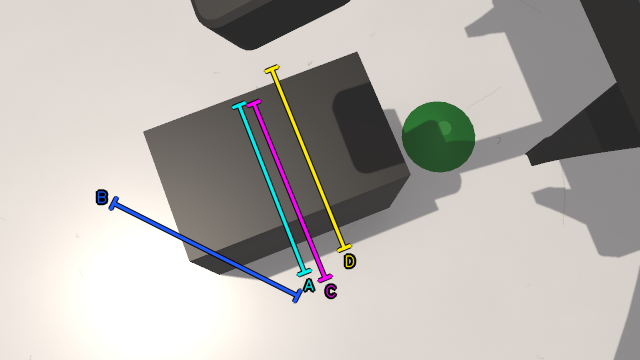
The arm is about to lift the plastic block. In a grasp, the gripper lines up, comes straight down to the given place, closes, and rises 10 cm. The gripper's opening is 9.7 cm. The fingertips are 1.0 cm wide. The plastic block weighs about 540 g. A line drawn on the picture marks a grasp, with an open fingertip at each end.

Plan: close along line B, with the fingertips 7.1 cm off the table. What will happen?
A finger catches its edge, and pushes it aside.
